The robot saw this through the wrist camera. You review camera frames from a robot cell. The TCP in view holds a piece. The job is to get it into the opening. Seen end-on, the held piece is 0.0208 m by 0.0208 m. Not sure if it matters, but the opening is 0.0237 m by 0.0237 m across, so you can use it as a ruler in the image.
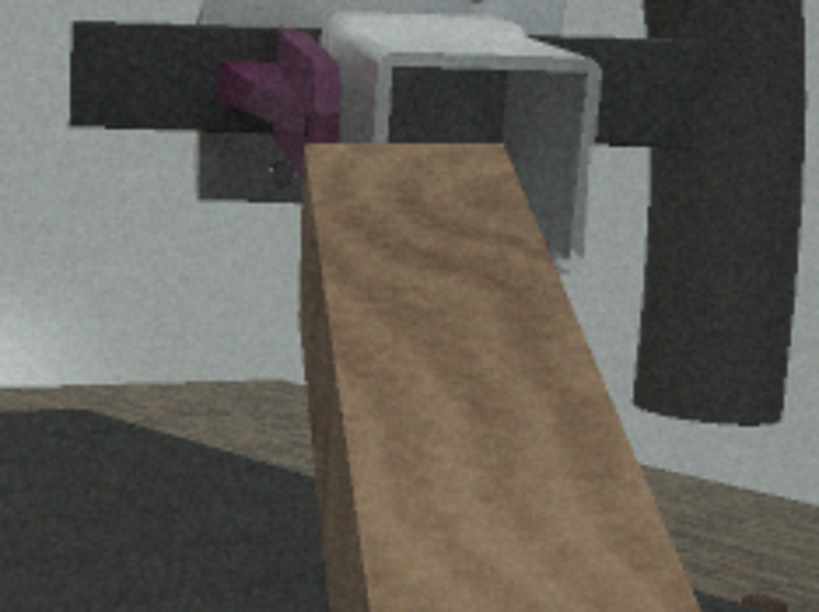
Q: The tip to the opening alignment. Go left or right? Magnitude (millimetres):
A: right, 13.9 mm

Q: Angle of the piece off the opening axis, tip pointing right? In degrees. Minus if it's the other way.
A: 1

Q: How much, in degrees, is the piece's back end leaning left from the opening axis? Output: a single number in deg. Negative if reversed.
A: 1

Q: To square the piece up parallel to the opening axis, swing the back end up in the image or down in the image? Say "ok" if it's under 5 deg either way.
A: up

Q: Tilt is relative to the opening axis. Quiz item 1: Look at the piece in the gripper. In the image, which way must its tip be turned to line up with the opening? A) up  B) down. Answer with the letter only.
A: B

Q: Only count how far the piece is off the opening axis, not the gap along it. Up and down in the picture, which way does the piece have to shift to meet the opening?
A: Up

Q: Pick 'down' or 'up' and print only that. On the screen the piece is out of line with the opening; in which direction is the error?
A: down

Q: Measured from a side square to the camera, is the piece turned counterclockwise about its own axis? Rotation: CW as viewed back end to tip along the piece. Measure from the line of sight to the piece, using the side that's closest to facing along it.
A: no

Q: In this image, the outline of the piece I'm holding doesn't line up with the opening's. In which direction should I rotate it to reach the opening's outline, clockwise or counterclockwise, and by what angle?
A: Clockwise, 3°.

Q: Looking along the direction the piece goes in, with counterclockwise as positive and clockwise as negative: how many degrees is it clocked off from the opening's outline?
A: 3°

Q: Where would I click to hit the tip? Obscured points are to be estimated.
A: (396, 227)

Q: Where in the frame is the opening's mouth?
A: (481, 164)

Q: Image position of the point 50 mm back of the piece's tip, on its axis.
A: (461, 494)

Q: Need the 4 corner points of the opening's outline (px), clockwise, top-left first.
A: (392, 65), (587, 72), (569, 261), (379, 254)

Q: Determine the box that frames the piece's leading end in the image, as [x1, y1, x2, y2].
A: [308, 149, 488, 301]

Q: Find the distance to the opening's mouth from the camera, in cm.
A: 20.5 cm

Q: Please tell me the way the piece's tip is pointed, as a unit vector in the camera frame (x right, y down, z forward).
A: [0.06, -0.47, 0.88]

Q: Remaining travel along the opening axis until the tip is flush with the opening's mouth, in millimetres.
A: Unclear from nearly end-on: roughly 10 to 31 mm. A side view would help.

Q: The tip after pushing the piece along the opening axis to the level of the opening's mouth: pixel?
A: (368, 188)

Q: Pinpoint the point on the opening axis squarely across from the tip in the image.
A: (526, 199)
